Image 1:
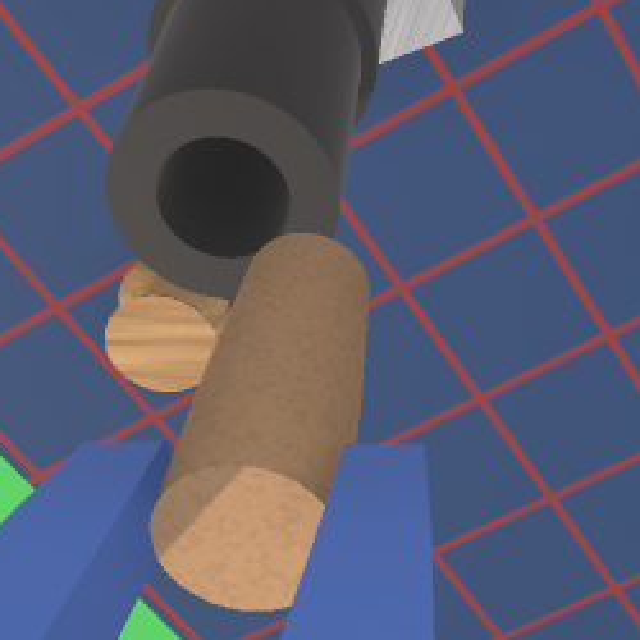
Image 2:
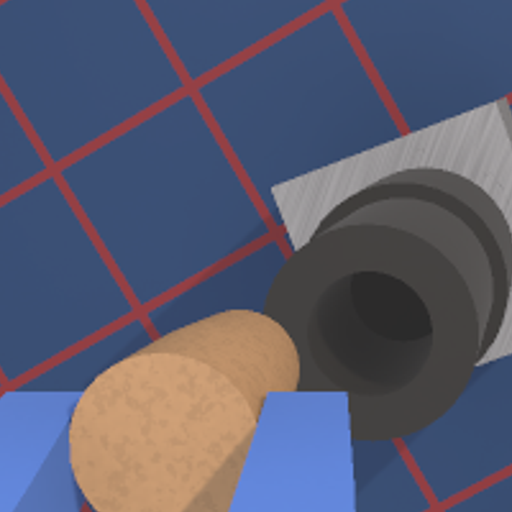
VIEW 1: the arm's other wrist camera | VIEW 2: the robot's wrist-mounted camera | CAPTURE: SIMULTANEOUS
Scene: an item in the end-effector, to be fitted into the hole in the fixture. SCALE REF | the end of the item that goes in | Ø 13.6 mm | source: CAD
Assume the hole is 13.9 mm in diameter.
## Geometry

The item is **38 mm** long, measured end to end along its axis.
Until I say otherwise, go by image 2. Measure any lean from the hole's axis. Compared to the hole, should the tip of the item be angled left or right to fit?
Right.

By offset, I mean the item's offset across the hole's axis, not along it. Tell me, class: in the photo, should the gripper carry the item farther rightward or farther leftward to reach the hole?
It should carry it farther rightward.
